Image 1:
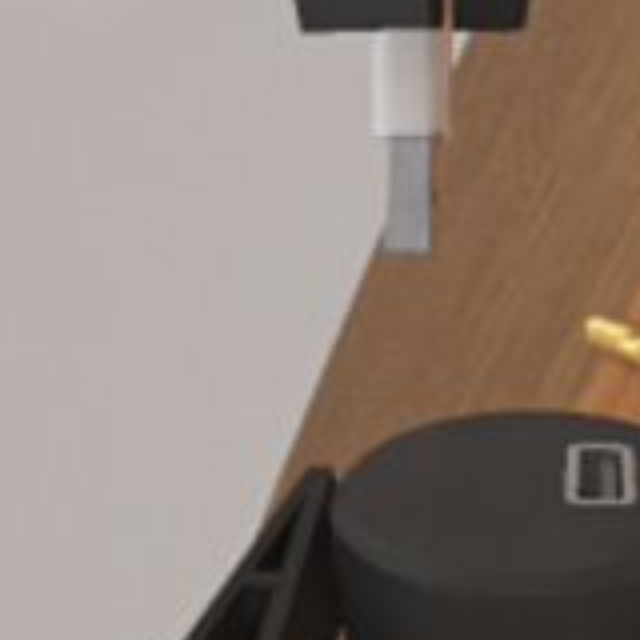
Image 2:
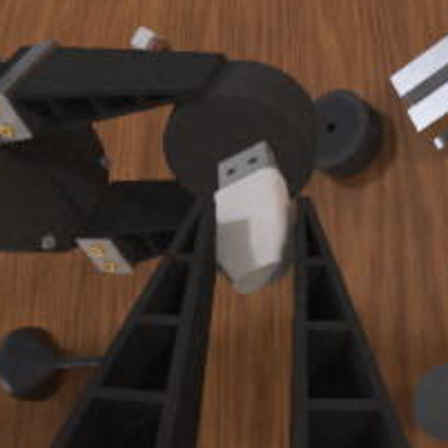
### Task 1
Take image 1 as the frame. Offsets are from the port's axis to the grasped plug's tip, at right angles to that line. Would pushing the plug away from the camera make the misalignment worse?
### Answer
Yes
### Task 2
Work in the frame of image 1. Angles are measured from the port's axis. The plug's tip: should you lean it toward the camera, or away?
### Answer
away
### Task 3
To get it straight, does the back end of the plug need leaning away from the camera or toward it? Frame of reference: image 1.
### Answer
Toward the camera
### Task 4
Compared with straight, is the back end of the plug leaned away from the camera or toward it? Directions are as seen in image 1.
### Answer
Away from the camera
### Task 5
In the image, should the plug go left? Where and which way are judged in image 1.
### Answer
No
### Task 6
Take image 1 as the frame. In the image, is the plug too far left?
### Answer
Yes
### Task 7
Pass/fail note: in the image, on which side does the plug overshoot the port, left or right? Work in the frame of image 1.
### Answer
Left
